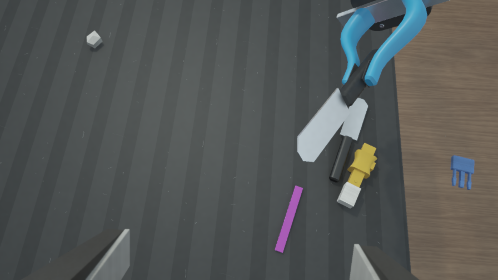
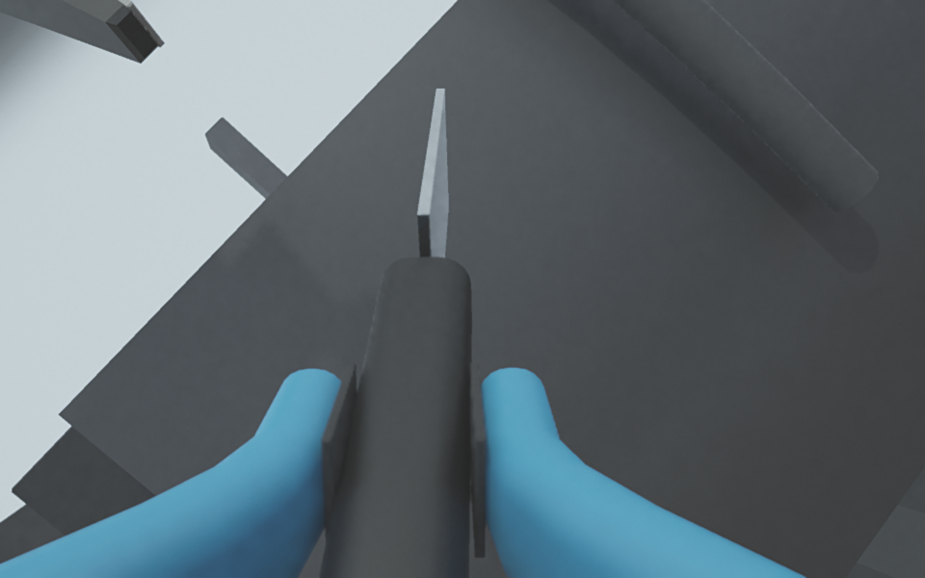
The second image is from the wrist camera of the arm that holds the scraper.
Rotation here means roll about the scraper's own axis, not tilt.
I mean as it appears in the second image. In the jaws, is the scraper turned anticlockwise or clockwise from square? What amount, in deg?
2° anticlockwise
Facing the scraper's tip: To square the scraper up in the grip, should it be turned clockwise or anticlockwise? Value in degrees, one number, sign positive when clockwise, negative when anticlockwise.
-2
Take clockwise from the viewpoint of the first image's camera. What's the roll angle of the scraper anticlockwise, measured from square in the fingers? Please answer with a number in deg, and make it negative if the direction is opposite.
-2
